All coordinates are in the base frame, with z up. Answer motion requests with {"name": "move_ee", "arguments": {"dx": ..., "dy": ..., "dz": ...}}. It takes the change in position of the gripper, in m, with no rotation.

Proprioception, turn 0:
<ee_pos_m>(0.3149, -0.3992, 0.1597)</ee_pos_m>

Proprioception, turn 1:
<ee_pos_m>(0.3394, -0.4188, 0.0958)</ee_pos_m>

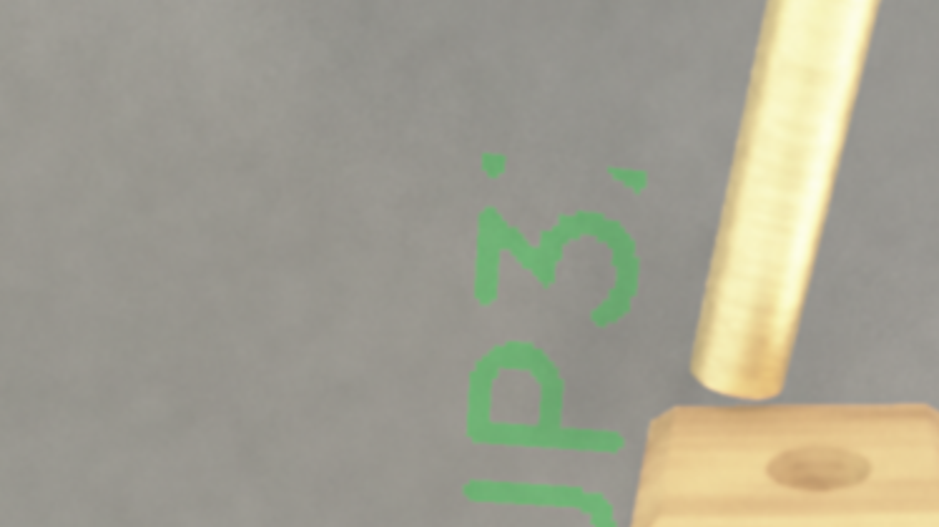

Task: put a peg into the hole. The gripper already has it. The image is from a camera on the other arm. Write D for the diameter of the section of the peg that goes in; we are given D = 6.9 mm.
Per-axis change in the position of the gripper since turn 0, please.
(0.0245, -0.0196, -0.0639)
